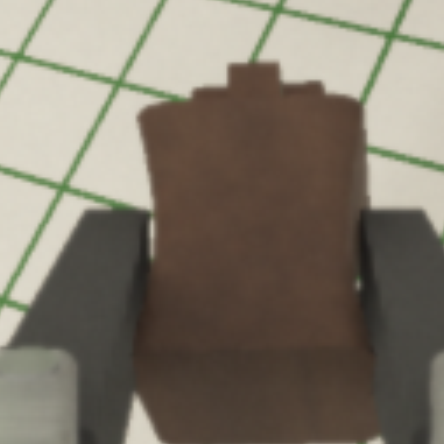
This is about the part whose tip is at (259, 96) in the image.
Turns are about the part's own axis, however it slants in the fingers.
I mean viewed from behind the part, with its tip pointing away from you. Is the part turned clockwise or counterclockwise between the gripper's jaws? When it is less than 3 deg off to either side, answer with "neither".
counterclockwise

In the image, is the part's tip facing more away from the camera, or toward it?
away
